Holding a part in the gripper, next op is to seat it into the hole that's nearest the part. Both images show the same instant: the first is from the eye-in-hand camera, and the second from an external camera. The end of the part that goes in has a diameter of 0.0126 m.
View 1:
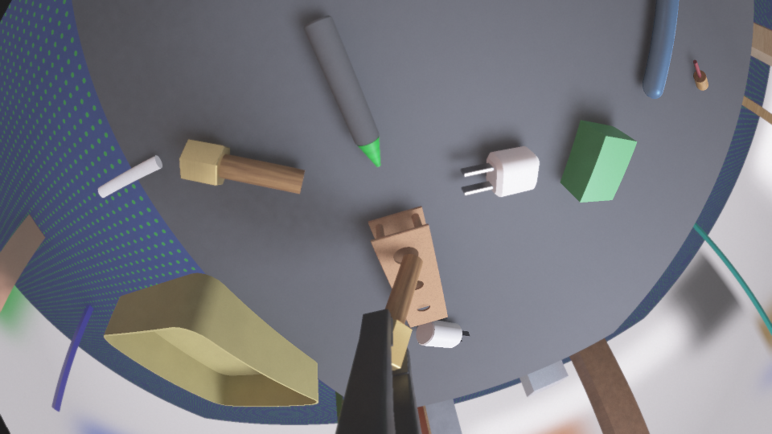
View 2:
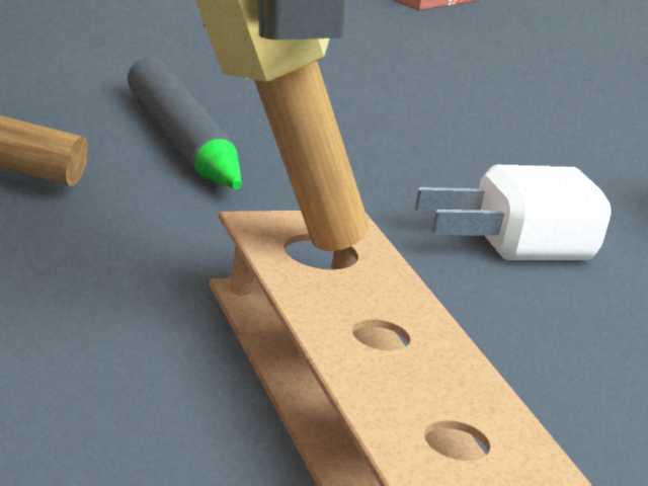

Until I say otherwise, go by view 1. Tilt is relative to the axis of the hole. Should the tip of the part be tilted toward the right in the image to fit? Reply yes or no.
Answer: no

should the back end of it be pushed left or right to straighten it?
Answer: right

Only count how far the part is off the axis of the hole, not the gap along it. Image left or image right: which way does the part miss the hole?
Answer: Image right

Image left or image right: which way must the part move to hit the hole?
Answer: Image left

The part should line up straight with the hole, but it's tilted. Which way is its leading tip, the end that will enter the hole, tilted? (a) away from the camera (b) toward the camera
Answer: b

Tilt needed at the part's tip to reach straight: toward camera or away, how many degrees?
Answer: Away, 2°
